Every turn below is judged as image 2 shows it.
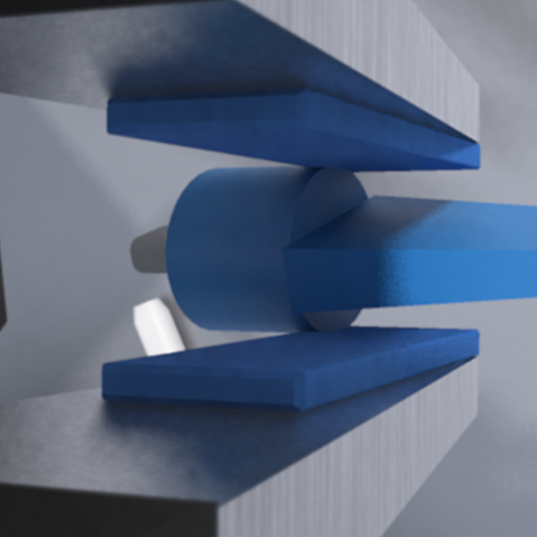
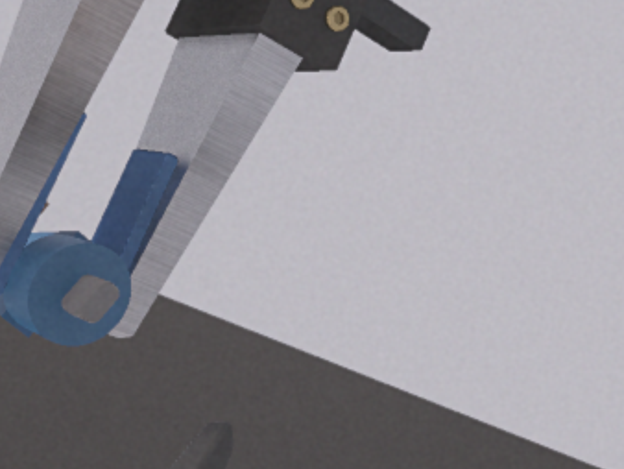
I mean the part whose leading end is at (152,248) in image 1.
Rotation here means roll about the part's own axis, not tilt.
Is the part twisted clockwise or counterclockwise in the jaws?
clockwise
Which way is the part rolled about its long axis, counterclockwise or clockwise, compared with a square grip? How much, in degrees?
17.9° clockwise
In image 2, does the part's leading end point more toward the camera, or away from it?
toward
